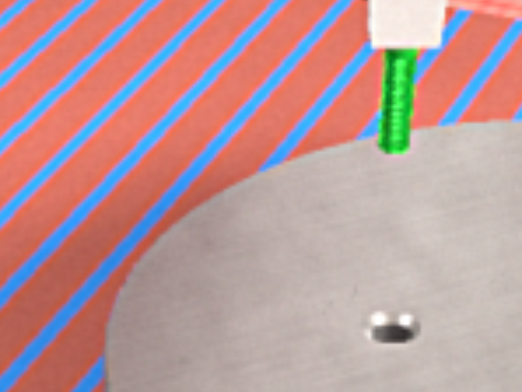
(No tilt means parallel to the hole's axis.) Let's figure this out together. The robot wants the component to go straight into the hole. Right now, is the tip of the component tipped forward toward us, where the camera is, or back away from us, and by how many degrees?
Back away from us, 6 degrees.
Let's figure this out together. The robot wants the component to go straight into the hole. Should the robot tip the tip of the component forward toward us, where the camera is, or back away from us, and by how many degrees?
Forward toward us, 6 degrees.
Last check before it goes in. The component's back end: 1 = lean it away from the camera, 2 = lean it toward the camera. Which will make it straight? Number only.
1
